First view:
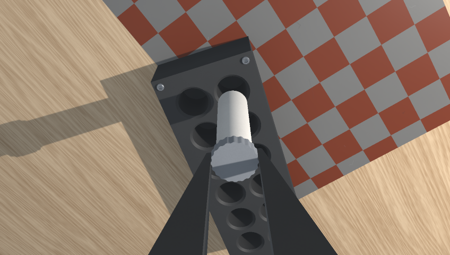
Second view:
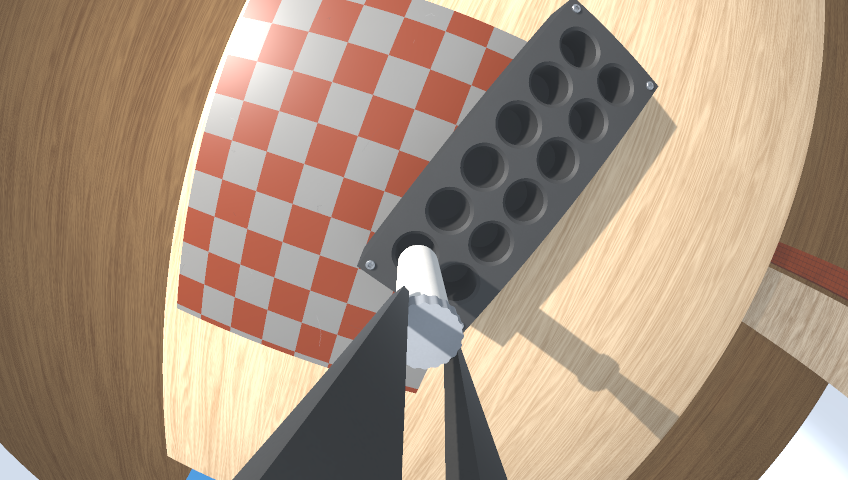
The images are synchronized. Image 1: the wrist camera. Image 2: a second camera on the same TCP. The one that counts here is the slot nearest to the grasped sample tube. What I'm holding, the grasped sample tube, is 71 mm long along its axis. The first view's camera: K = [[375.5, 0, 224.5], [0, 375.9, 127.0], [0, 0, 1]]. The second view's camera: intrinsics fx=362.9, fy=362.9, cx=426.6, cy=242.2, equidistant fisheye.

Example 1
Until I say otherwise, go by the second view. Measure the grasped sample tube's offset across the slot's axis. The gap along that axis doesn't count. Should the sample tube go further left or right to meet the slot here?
left
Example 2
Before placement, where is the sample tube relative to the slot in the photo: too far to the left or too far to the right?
It's too far to the right.
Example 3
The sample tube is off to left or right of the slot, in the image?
Right
